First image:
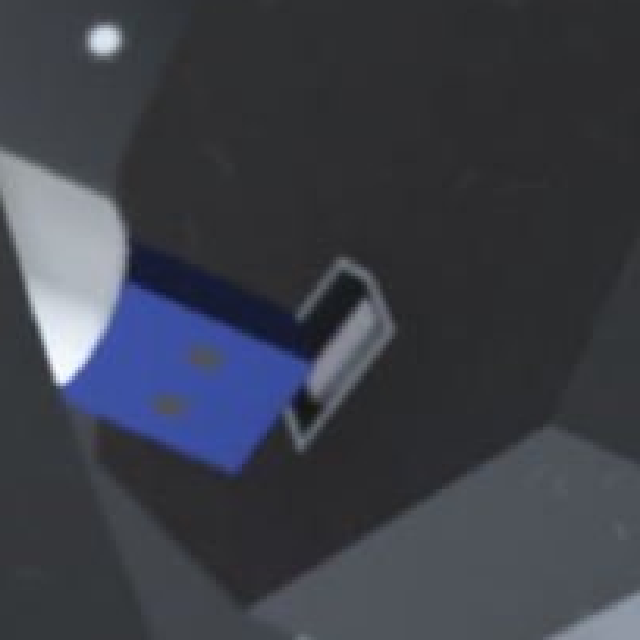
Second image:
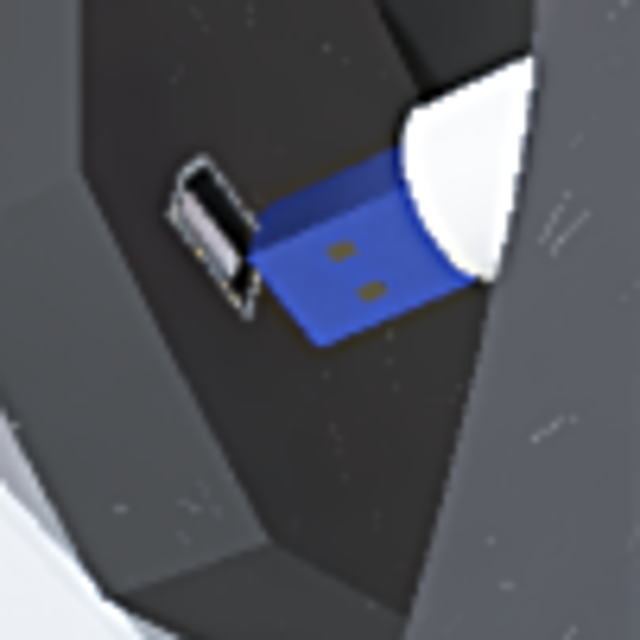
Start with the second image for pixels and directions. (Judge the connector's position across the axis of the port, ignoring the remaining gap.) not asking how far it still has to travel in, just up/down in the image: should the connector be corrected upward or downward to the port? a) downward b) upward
b
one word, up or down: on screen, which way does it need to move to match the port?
up
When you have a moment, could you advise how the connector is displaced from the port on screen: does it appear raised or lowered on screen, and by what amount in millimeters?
Lowered, 4 mm
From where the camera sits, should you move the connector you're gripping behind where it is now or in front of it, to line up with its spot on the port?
Behind
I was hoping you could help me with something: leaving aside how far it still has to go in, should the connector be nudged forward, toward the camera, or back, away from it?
back
